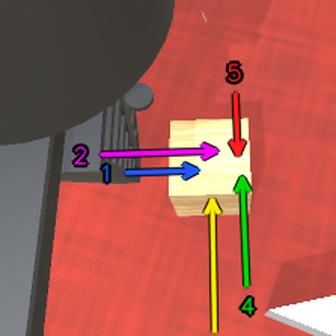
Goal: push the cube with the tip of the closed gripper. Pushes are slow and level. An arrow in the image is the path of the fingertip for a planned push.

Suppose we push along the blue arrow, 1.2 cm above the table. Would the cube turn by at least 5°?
No.
